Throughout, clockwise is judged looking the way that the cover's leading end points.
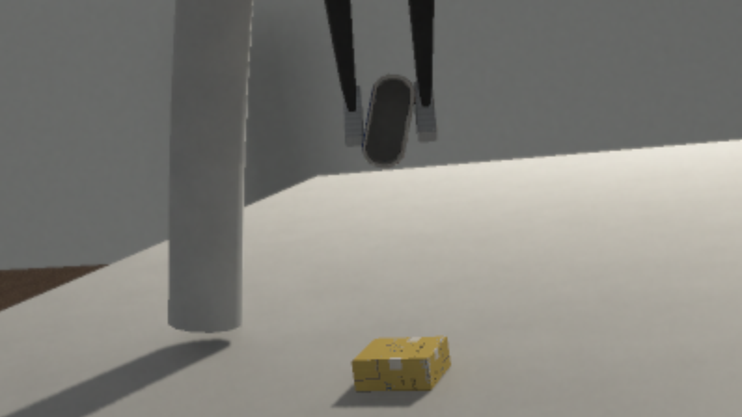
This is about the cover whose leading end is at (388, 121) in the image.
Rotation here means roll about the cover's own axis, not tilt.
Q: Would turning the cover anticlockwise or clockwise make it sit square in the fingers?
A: clockwise
